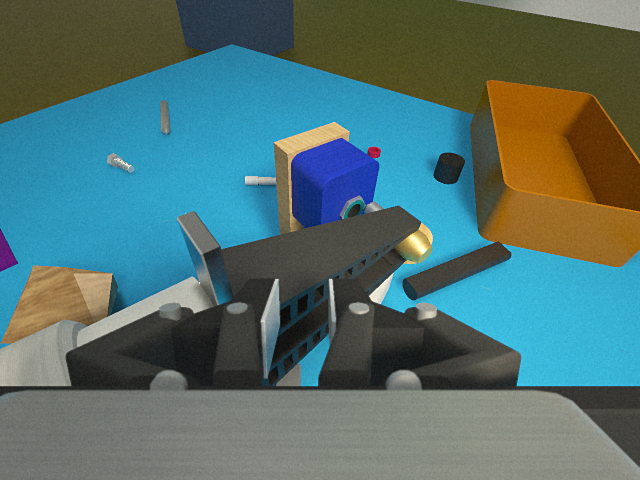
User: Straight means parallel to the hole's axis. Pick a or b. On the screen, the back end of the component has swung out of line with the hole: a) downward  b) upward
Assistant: a

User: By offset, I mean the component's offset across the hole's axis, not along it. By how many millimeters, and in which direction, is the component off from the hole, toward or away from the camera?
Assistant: 3.5 mm toward the camera

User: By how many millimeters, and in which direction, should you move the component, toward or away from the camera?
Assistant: 3.5 mm away from the camera

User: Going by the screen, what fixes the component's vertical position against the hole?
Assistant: Bring it lower

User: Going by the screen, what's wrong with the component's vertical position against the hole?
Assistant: It's high

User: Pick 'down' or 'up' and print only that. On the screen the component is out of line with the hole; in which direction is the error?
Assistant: up
